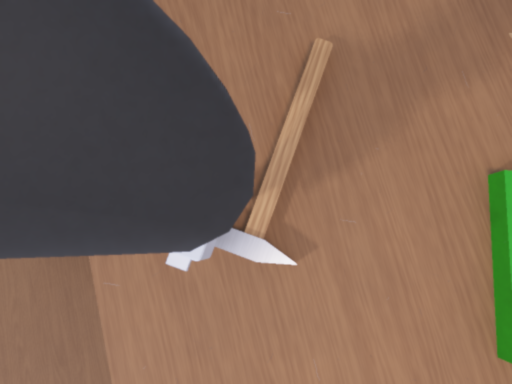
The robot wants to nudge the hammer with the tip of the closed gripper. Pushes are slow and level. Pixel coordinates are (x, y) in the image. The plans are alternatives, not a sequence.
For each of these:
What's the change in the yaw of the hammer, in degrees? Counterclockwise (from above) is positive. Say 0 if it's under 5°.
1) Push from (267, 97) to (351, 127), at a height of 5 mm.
-28
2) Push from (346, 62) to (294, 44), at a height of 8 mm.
13
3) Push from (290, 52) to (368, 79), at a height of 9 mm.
-21
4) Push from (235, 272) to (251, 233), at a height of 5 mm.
0
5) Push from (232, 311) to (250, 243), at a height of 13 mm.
0
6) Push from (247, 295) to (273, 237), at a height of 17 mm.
17
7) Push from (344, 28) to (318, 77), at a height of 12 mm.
0
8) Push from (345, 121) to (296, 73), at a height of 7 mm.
11
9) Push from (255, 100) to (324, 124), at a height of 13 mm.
-19
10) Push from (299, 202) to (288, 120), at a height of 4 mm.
11
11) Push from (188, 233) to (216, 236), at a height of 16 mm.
0
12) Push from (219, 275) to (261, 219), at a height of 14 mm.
0
